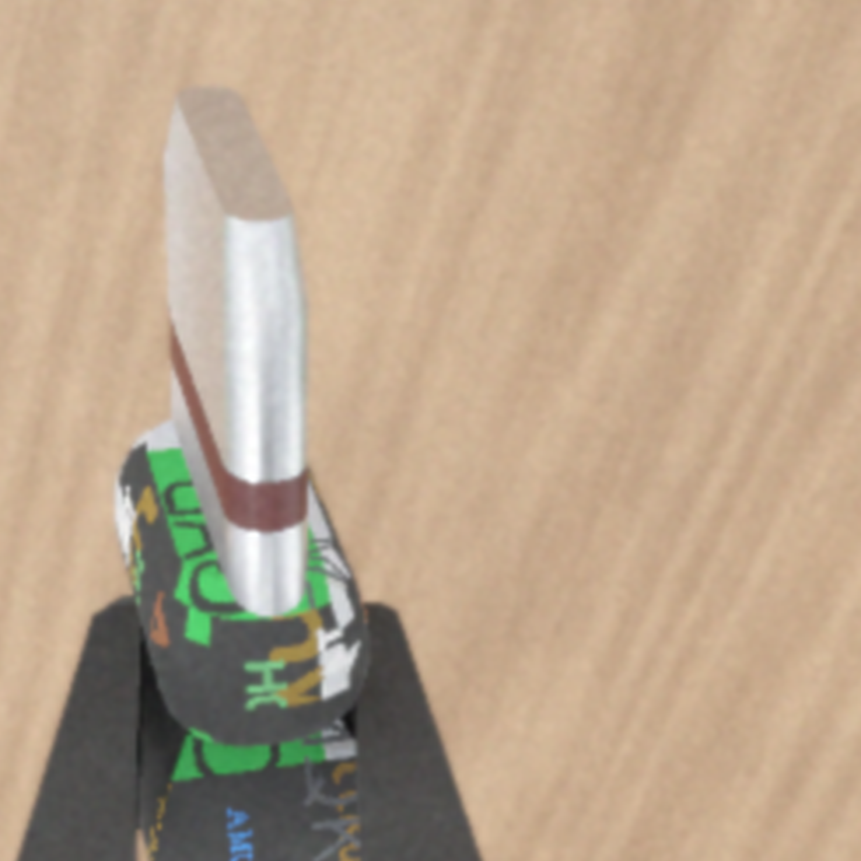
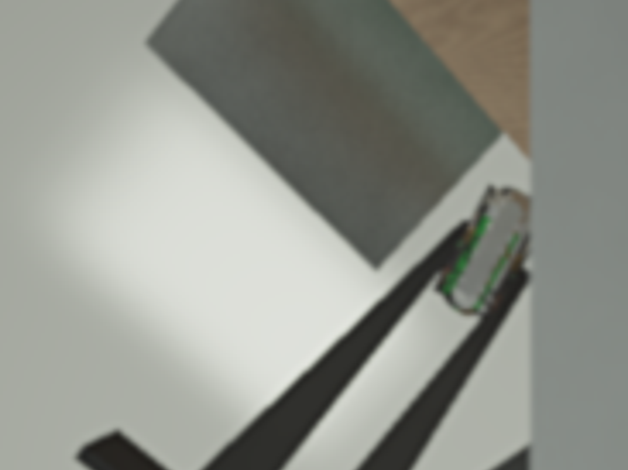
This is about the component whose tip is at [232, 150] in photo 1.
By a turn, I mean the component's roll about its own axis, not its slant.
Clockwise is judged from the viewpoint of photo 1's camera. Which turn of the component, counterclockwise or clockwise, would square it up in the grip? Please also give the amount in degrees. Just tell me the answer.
11 degrees clockwise

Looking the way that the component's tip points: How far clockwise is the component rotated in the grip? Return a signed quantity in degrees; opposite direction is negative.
11

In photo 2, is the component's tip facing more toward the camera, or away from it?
toward

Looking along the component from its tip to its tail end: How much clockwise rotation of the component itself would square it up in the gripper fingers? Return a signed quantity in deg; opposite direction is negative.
11

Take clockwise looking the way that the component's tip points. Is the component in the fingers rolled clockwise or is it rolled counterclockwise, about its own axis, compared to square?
clockwise
